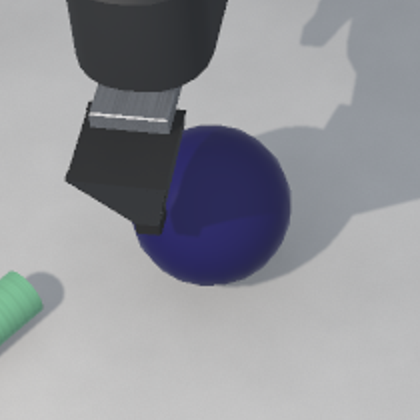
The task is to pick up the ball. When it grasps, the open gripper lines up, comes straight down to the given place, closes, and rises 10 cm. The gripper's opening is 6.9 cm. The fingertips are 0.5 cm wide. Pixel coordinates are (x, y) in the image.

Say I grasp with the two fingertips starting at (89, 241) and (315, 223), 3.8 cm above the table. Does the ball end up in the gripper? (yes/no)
no
